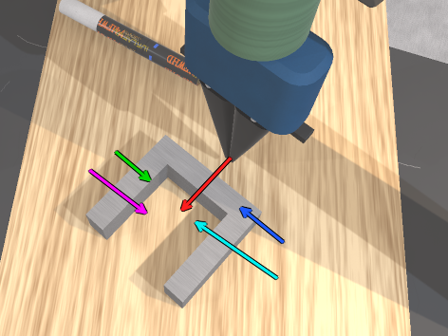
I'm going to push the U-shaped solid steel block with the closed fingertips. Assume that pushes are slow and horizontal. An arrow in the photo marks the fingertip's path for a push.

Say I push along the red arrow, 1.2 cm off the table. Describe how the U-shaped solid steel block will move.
It slides along with almost no turn.
